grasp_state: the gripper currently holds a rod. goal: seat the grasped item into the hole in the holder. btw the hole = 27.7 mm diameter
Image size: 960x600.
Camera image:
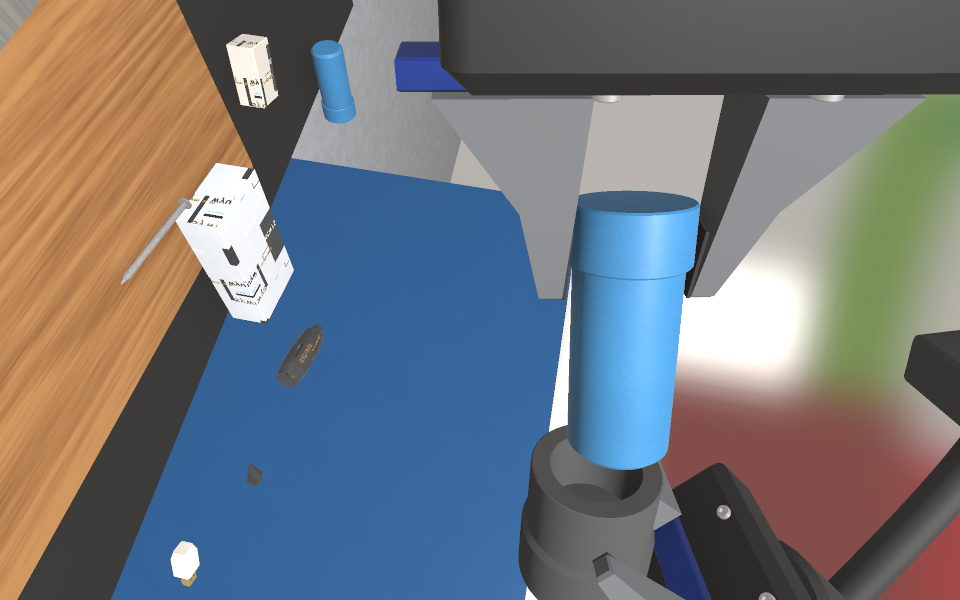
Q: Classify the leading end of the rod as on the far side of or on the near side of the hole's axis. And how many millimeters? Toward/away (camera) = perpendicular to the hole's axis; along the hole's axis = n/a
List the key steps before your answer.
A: Tip at [616, 443], hole at [596, 465]
Gap along the axis ≈ 17.6 mm
Pushed straight in, it lands at [608, 490]
Its miss has a component of 21.4 px to the near side
Scale that way ≈ 2.46 px/mm
Offset = 21.4 / 2.46 = 8.7 mm
Answer: near side, 8.7 mm
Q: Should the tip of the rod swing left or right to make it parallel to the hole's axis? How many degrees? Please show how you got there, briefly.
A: Tip at [616, 443]
50 mm back along its center line: [627, 267]
If it were straight, that would be at [645, 278]
The difference has a component of 19.5 px left
At about 4.39 px/mm, that's 19.5 / 4.39 = 4.4 mm
Its tail end leans asin(4.4 / 50) = 5° that way, so its tip points right
Answer: left, 5°
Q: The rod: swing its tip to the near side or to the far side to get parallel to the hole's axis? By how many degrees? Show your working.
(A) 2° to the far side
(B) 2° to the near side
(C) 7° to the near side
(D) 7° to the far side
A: Tip at [616, 443]
50 mm back along its center line: [627, 267]
If it were straight, that would be at [645, 278]
The difference has a component of 9.8 px to the far side
At about 1.72 px/mm, that's 9.8 / 1.72 = 5.7 mm
Its tail end leans asin(5.7 / 50) = 7° that way, so its tip points to the near side
Answer: D
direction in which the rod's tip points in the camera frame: [0.03, 0.94, 0.33]
